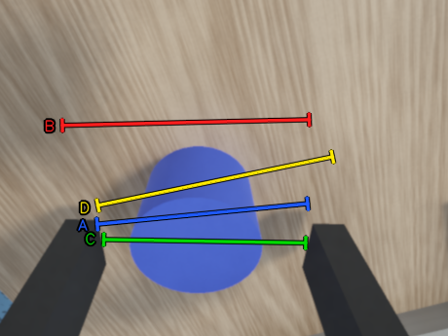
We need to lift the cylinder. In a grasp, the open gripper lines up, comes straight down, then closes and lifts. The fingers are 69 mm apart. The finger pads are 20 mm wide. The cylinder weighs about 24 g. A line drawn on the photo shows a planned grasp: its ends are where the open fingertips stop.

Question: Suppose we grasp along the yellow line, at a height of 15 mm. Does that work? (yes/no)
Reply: yes
